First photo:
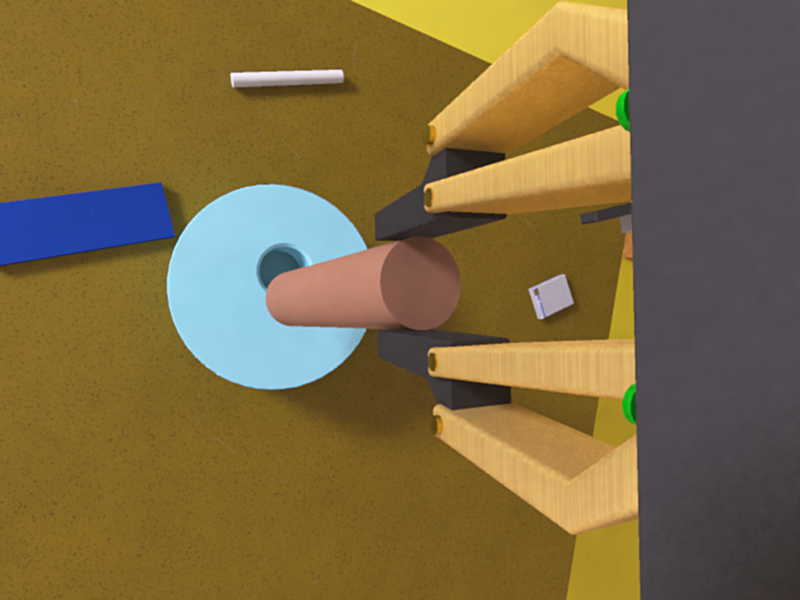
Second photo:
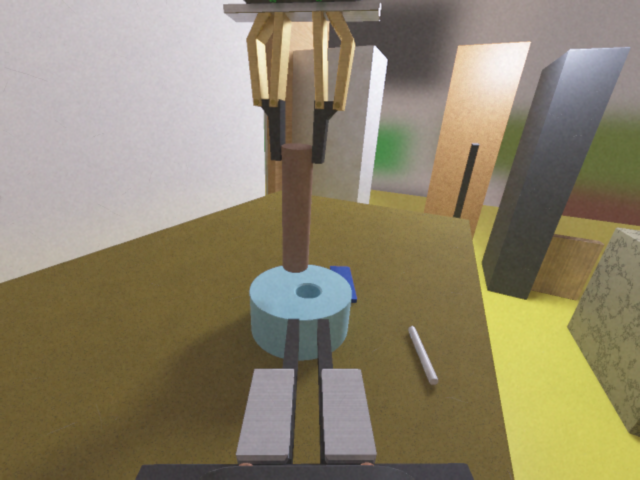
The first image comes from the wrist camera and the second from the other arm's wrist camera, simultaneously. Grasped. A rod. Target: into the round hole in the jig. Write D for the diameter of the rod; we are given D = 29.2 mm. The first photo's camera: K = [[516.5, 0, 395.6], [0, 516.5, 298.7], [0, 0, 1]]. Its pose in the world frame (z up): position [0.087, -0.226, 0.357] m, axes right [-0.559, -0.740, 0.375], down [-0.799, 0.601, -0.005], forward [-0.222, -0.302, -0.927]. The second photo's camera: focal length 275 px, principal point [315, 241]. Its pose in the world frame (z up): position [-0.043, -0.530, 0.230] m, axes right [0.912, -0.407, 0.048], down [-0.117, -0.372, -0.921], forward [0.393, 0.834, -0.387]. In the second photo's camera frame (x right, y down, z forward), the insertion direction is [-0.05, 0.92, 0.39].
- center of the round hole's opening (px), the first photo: [285, 271]
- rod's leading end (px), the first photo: [292, 298]
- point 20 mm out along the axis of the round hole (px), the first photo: [292, 269]
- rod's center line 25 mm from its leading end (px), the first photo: [308, 297]
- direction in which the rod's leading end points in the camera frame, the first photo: [-0.48, 0.04, 0.88]
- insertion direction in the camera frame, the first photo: [-0.37, 0.00, 0.93]
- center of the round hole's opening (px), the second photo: [308, 290]
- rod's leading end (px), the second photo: [295, 265]
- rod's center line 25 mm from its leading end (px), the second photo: [295, 246]
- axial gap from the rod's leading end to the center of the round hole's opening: 29 mm
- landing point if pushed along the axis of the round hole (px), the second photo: [294, 287]
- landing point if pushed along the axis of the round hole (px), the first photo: [283, 299]
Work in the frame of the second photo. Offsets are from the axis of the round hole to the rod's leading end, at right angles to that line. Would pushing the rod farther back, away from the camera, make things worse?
Yes
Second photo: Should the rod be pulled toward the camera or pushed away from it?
pulled
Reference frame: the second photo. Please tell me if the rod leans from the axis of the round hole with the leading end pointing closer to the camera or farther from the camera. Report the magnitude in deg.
7 degrees farther
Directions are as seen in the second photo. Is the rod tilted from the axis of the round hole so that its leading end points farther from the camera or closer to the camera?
farther
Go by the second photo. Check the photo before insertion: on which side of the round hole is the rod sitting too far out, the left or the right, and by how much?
The left, 16 mm
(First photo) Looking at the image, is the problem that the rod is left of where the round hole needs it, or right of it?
It's left of it.
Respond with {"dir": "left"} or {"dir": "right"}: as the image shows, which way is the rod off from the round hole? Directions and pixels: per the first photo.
{"dir": "left"}
